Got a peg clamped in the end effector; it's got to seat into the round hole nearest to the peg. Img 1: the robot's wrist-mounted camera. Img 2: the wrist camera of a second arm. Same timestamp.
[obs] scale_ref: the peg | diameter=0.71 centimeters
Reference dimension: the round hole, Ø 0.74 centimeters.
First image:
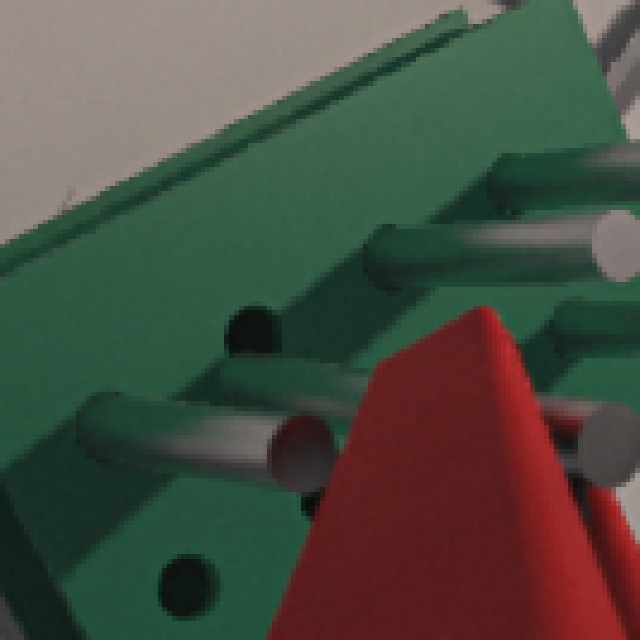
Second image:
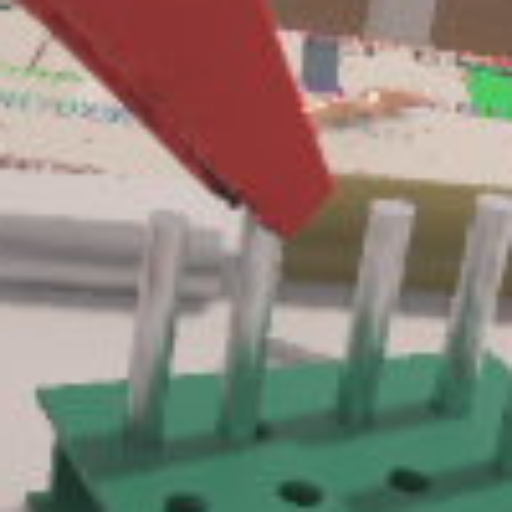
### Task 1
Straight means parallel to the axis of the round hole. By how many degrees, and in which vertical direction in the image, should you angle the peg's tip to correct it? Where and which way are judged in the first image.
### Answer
3.0° down

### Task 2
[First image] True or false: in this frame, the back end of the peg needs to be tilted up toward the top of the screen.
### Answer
True

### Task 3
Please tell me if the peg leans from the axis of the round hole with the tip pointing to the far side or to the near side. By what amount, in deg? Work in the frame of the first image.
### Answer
far side, 1.3 deg

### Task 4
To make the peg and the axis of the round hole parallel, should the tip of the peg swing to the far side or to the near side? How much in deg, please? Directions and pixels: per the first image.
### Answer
near side, 1.3 deg

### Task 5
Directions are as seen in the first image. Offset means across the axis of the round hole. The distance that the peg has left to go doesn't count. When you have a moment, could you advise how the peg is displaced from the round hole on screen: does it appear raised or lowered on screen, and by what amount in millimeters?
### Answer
Lowered, 4.9 mm

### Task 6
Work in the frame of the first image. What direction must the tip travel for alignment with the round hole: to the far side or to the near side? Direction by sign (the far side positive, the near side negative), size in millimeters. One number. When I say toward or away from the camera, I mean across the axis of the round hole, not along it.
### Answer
2.0

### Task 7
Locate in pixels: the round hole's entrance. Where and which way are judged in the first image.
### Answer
x=255, y=339

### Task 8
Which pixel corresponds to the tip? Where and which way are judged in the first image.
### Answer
x=246, y=383

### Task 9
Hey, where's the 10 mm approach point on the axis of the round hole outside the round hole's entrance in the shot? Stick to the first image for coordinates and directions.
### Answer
x=300, y=340

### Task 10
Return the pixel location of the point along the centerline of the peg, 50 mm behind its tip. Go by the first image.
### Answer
x=510, y=429

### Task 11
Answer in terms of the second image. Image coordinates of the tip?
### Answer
x=235, y=429

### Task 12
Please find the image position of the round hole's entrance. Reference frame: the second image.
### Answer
x=248, y=427

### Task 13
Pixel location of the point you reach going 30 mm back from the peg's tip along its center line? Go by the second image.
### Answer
x=255, y=277

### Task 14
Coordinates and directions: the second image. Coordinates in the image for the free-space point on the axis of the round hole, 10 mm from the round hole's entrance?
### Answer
x=256, y=378

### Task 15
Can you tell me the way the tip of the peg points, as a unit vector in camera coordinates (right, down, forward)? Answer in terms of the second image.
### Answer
[-0.05, 0.88, 0.47]

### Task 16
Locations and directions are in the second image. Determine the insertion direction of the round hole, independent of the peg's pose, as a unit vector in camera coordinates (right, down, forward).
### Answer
[-0.09, 0.90, 0.43]

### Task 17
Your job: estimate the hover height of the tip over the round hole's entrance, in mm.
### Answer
2.0 mm

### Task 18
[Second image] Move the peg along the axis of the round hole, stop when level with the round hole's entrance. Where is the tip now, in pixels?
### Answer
x=234, y=439

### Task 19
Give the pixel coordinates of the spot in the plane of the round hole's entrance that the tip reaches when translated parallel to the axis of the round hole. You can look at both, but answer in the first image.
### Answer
x=238, y=382

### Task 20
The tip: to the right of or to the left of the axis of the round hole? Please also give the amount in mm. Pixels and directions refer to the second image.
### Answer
left, 2.2 mm

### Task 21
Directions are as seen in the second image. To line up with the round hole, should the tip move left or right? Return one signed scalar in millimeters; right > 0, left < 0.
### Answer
2.2
